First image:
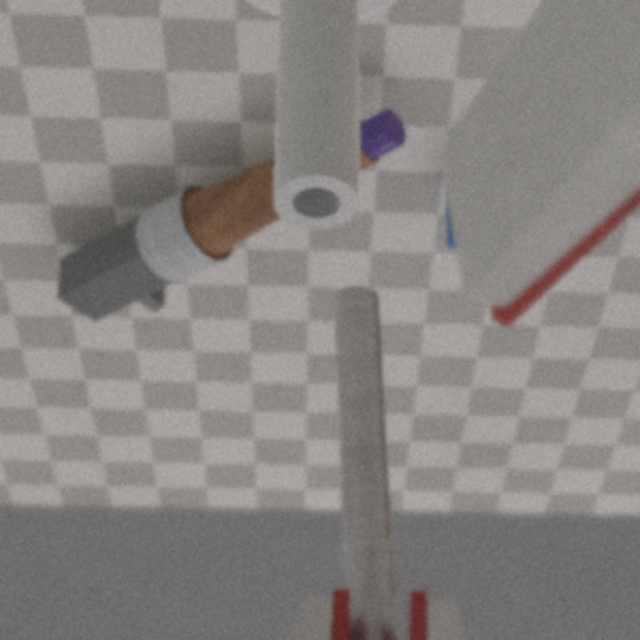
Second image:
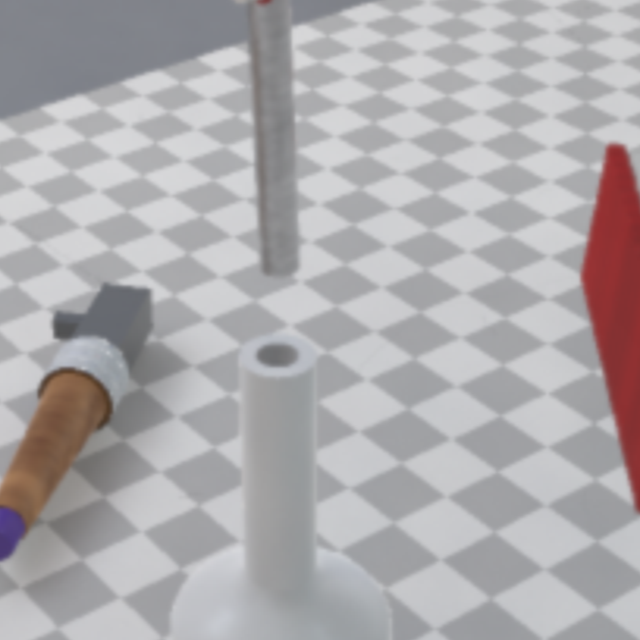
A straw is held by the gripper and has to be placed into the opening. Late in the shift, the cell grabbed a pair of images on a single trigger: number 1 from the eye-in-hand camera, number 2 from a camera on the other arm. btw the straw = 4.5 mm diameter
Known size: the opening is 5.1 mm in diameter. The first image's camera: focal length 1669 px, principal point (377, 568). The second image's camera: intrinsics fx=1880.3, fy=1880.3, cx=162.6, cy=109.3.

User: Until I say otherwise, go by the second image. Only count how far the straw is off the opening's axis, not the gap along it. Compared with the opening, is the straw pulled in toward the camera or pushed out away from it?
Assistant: Pulled in

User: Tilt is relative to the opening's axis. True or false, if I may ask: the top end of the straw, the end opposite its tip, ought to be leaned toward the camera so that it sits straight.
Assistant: False

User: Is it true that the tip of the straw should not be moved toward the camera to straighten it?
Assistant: No

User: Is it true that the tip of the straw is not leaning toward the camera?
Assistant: Yes

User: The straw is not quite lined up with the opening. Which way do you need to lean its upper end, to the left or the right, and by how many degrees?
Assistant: To the right, 1.6°

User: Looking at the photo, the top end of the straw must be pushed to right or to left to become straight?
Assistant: right

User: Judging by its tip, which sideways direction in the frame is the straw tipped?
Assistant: Right
